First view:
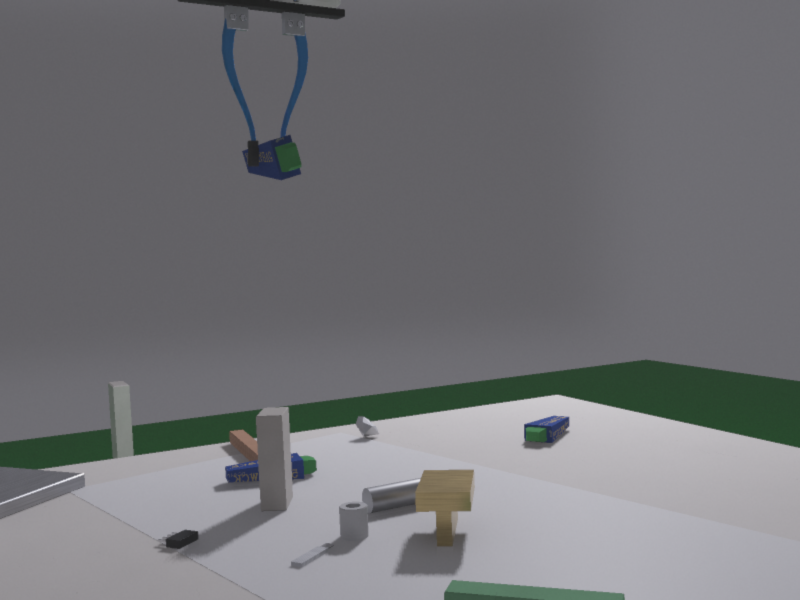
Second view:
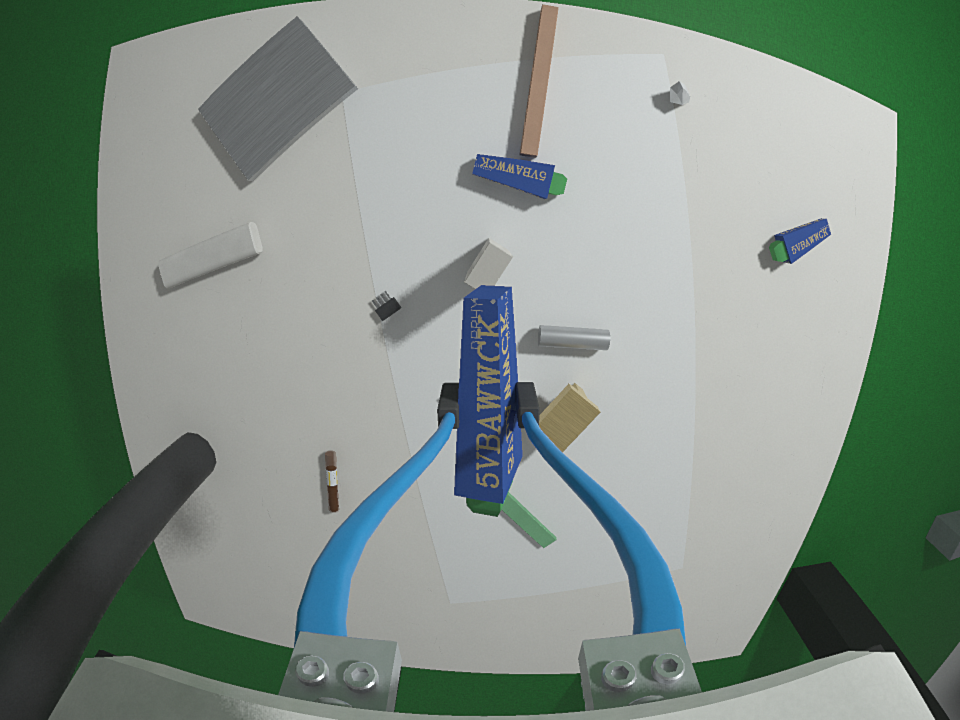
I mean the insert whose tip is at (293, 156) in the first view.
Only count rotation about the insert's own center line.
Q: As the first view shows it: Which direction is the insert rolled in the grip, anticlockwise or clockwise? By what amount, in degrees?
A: Anticlockwise, 16°
